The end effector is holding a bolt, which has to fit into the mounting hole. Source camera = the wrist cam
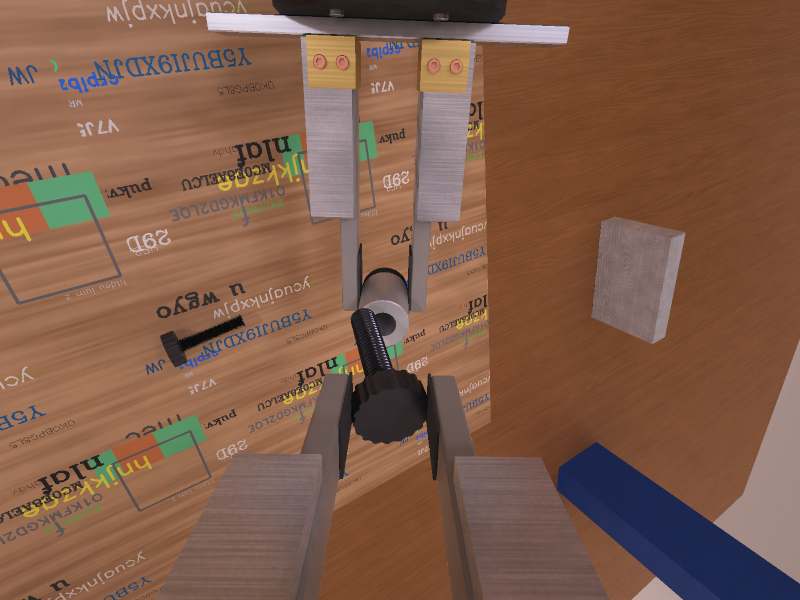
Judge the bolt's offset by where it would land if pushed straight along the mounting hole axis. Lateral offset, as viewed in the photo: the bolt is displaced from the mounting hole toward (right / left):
Left

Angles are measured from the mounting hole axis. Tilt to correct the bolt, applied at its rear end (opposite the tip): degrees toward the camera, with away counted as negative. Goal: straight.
7°

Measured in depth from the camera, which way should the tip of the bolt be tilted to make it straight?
Away from the camera

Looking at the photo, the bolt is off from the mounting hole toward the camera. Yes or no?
Yes

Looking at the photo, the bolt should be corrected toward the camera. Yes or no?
No

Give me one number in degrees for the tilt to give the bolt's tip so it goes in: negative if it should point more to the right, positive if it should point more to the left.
-14°

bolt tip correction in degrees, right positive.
14
